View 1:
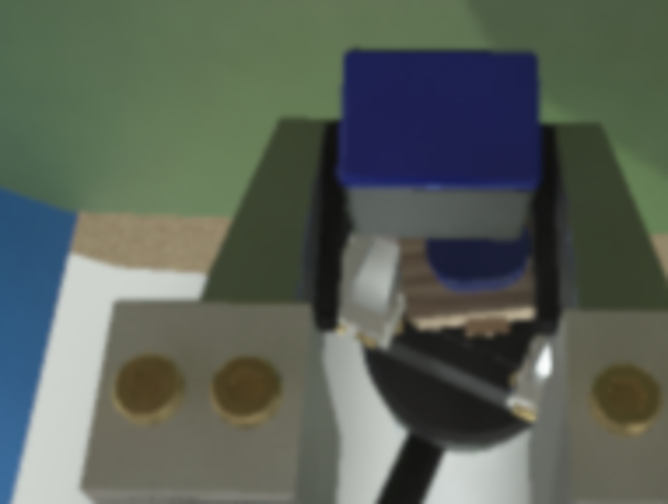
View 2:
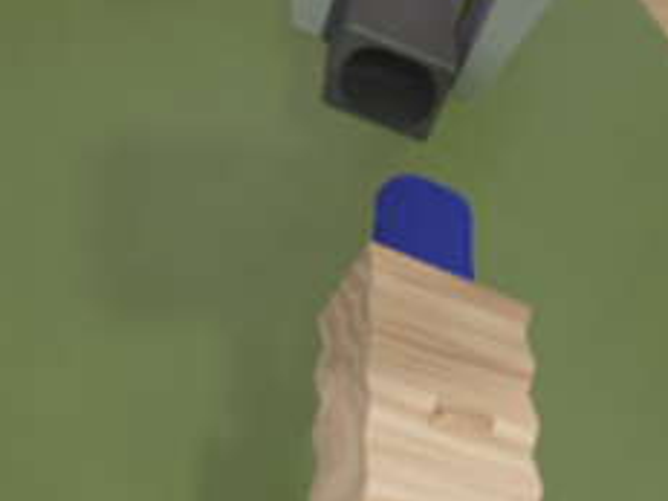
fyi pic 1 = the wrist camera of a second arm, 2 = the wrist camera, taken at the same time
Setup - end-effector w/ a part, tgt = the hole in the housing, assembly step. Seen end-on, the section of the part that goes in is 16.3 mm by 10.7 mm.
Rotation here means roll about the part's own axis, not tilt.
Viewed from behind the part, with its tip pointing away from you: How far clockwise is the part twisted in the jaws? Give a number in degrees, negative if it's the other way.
29.5
